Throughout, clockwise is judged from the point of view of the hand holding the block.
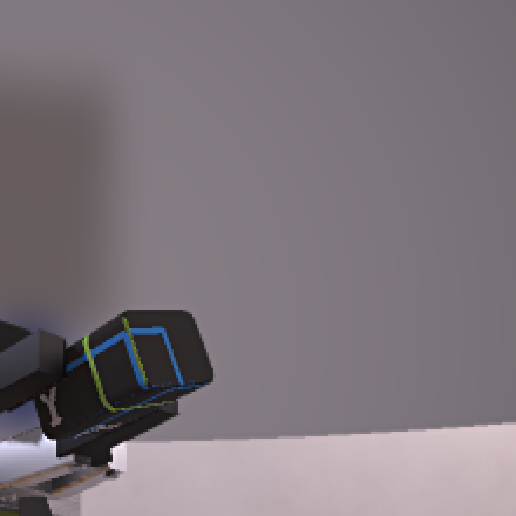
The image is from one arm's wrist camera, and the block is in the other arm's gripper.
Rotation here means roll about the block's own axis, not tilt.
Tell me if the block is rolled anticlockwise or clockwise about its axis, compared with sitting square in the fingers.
clockwise
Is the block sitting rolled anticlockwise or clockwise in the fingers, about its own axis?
clockwise
